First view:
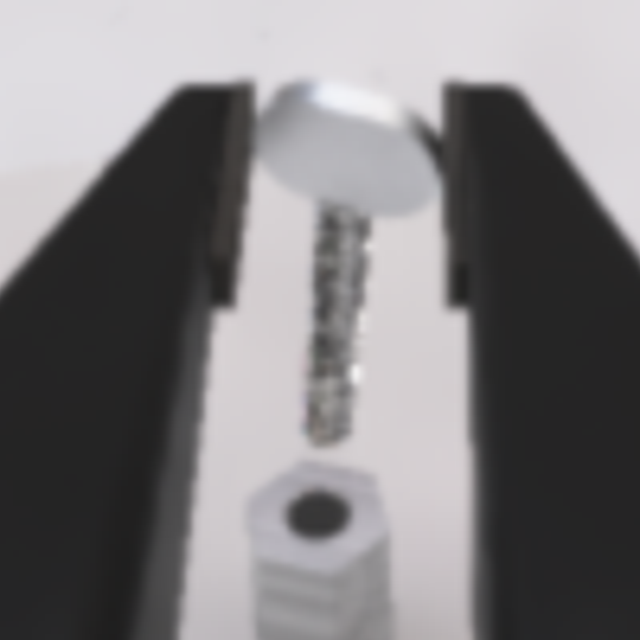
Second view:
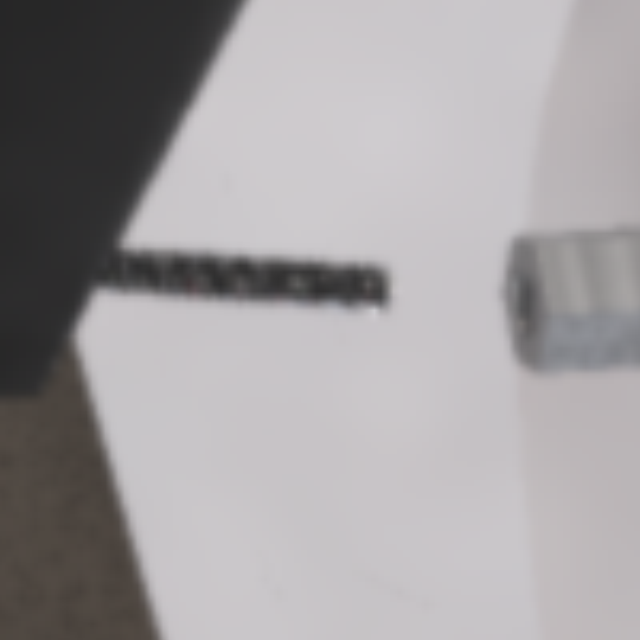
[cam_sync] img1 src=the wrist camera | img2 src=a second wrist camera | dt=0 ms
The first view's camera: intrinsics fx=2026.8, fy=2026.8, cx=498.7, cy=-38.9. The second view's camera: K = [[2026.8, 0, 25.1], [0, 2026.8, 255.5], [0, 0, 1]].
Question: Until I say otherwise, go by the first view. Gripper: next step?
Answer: Swing the grasped thumb screw's back end 4 deg left and 7 deg away from the camera, pivoting on its tip. Shift the grasped thumb screw 0.8 mm left and 2.0 mm away from the camera. Then push it straight in.
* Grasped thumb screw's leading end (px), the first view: (325, 429)
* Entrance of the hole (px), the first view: (318, 514)
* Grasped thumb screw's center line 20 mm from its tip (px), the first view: (341, 249)
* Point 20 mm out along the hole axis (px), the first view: (311, 326)
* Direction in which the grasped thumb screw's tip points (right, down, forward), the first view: [-0.11, 0.77, 0.63]
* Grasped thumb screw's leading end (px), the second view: (387, 289)
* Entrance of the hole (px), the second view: (525, 304)
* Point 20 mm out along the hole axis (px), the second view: (280, 320)
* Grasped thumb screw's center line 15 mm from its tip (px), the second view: (203, 275)
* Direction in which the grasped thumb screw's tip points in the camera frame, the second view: [0.99, 0.07, 0.10]
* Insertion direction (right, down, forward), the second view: [1.00, -0.07, 0.06]
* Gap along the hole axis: 11.4 mm
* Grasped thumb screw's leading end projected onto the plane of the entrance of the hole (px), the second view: (527, 279)
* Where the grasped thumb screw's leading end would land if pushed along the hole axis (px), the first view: (329, 533)

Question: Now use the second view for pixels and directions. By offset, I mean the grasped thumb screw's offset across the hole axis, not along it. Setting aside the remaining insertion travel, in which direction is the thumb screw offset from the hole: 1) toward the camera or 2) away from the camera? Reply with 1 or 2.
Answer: 1
